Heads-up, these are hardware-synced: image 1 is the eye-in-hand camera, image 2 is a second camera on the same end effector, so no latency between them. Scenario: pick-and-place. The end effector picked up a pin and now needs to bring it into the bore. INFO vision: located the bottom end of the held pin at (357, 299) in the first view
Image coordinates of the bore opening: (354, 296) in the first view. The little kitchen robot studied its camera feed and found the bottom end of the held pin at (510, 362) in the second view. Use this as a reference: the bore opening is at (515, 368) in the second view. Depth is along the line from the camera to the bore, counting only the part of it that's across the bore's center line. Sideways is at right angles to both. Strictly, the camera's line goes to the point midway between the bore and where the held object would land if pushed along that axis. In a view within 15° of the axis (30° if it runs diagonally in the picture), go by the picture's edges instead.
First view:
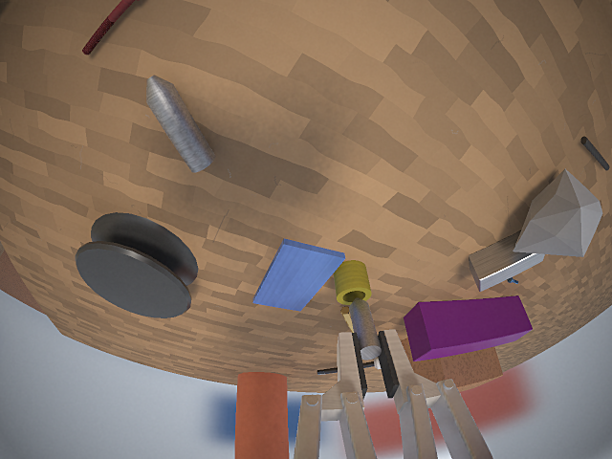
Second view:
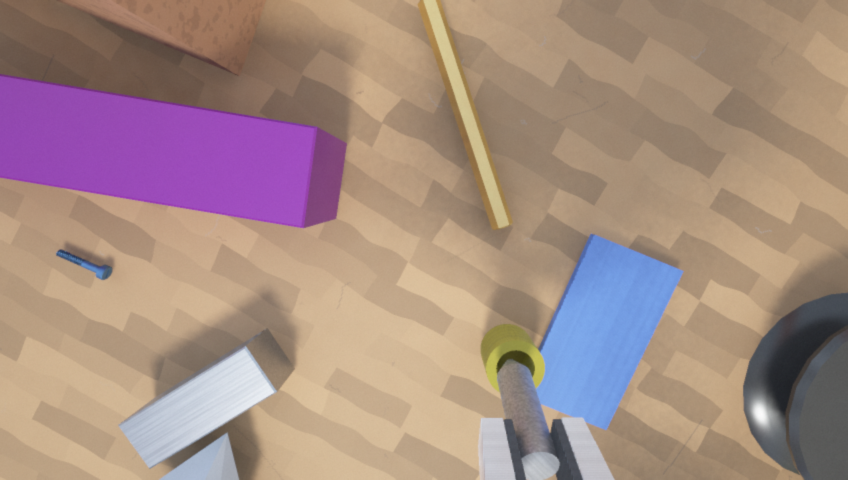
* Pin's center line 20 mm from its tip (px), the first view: (363, 324)
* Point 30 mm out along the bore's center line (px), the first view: (361, 345)
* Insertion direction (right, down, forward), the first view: [-0.04, -0.72, 0.69]
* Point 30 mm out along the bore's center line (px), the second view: (535, 412)
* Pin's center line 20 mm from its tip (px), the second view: (522, 408)
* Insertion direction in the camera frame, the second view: [0.02, -0.11, 0.99]
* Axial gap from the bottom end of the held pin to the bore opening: 0.7 mm
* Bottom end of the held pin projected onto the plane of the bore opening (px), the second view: (509, 361)
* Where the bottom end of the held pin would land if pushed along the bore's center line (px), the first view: (356, 298)
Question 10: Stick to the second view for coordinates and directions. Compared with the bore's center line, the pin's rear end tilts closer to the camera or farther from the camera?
Farther
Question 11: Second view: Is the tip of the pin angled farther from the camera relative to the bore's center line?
No
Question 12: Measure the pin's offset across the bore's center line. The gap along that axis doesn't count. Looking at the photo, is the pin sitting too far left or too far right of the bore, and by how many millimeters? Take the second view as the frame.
Too far left, 0.8 mm
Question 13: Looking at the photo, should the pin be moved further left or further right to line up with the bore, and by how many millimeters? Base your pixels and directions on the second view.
Further right, 0.8 mm
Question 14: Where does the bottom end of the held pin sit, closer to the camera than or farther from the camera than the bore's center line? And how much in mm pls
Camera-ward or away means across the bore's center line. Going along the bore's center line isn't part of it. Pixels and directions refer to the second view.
3.1 mm closer
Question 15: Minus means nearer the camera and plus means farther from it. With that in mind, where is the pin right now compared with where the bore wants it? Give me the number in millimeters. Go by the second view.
-3.1 mm
